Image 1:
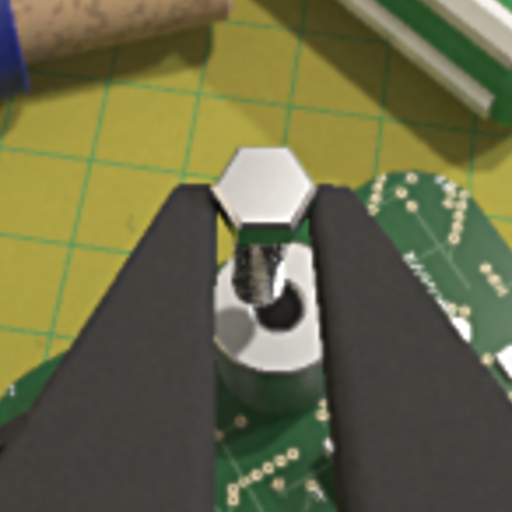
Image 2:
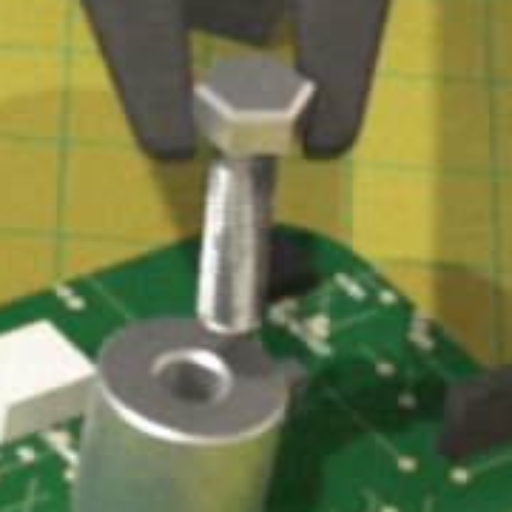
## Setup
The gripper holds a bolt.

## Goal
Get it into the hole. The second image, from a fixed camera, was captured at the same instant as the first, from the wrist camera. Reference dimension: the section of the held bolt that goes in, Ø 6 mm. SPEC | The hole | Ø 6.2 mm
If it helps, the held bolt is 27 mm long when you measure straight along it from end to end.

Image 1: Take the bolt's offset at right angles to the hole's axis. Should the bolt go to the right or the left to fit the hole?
It should go to the right.

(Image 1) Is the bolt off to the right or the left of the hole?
It's off to the left.

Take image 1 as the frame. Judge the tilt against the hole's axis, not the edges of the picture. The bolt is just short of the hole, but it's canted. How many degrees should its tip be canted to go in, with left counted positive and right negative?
-4°
